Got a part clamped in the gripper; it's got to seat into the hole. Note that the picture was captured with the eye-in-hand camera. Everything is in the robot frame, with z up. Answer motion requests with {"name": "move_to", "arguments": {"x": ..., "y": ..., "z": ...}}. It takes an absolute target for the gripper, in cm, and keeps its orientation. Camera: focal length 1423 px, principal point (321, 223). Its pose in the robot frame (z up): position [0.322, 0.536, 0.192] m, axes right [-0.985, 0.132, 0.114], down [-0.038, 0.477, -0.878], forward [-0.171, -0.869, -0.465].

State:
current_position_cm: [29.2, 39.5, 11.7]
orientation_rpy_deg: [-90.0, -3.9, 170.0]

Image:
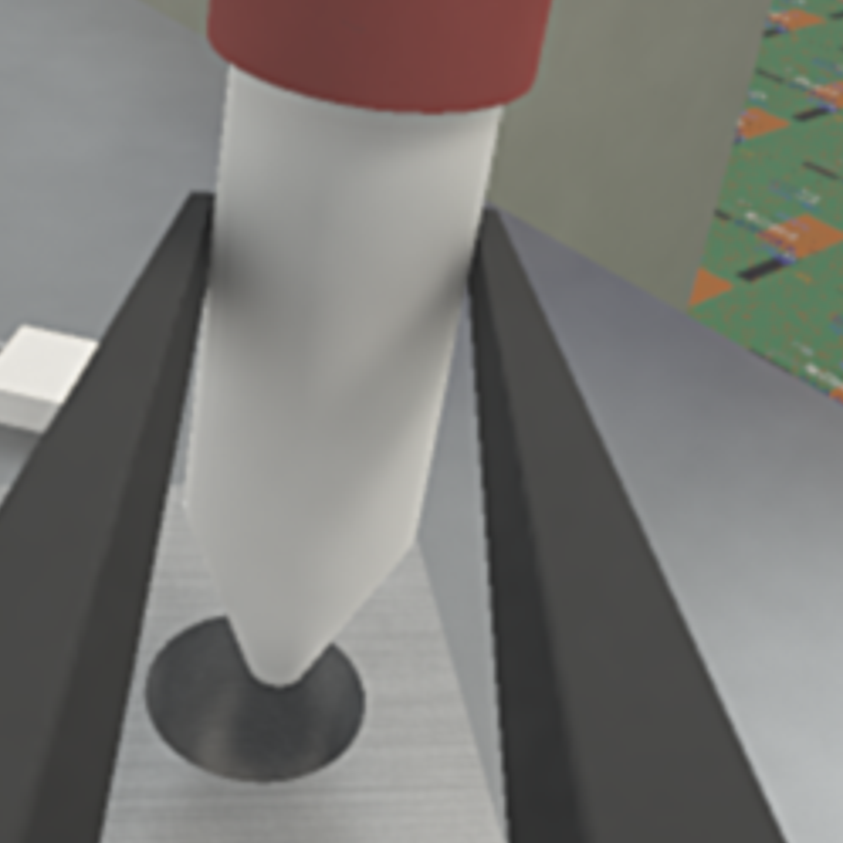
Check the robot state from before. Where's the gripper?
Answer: [29.2, 39.5, 11.7]
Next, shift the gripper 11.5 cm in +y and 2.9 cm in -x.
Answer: {"name": "move_to", "arguments": {"x": 26.3, "y": 51.0, "z": 11.7}}
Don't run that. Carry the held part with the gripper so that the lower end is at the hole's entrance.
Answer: {"name": "move_to", "arguments": {"x": 29.4, "y": 39.5, "z": 11.2}}
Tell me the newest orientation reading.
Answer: [-90.0, -3.9, 170.0]
